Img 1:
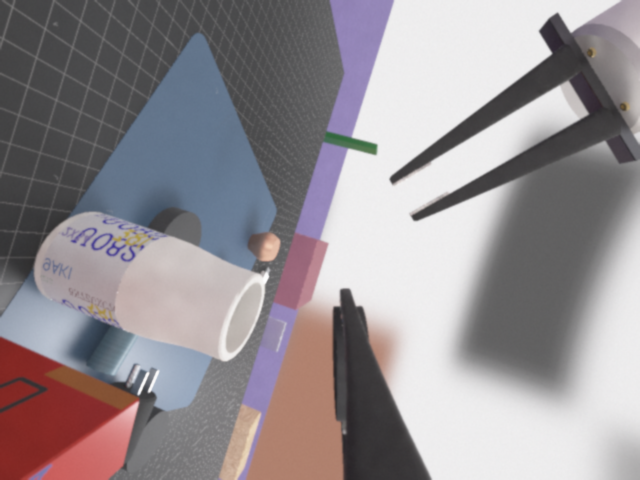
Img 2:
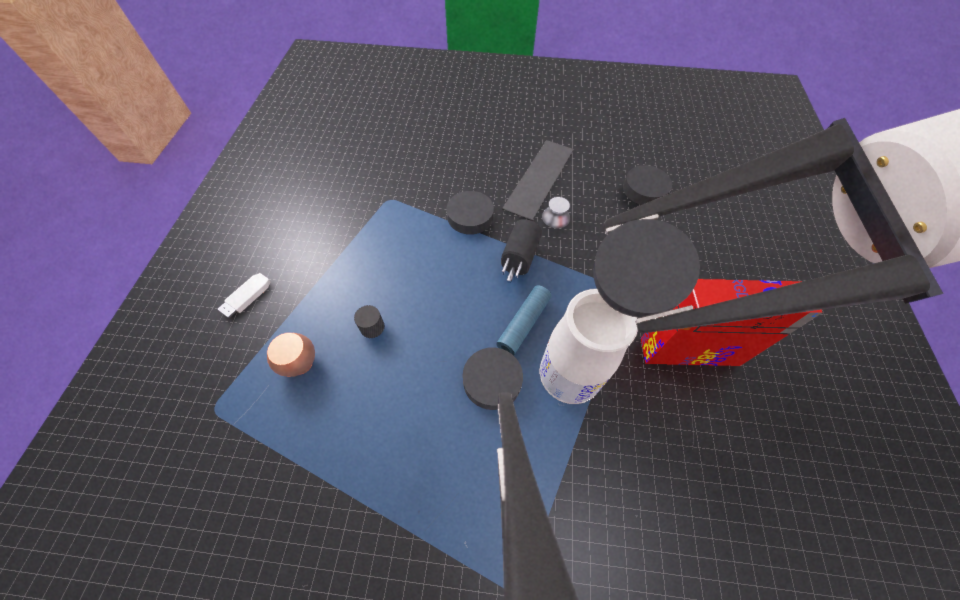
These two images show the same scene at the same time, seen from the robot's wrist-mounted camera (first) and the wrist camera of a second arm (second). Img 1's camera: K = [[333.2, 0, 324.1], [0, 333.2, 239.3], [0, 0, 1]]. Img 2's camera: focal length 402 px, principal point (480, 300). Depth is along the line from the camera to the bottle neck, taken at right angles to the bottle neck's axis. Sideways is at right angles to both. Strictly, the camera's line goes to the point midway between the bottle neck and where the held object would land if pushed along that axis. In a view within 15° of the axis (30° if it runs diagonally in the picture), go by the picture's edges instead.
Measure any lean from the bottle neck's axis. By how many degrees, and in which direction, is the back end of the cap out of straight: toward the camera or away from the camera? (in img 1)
5°, away from the camera
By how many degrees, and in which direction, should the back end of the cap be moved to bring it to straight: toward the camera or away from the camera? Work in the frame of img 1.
5°, toward the camera
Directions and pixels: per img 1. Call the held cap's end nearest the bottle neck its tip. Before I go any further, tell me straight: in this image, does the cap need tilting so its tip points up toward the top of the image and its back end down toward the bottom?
Yes
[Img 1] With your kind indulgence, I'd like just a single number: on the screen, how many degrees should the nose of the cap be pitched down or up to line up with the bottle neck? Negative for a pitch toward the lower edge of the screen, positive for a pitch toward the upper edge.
+21°
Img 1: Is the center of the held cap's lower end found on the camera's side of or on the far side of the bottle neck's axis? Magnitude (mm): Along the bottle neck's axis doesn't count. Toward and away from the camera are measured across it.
6 mm to the camera's side
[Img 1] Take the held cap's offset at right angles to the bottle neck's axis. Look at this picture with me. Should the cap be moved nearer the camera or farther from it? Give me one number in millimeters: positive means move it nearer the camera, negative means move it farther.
-6 mm
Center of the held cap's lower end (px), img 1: (334, 360)
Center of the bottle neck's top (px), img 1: (245, 317)
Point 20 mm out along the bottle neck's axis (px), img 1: (281, 330)
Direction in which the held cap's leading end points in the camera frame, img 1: [-1.00, 0.01, -0.01]
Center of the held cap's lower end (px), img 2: (641, 272)
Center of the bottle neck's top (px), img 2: (602, 318)
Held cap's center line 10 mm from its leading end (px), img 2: (644, 266)
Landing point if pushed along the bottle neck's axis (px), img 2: (613, 316)
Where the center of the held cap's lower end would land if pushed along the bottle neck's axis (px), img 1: (237, 324)
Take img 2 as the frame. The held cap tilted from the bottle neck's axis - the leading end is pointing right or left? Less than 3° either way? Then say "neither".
neither
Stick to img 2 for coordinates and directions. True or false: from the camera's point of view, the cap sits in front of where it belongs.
False
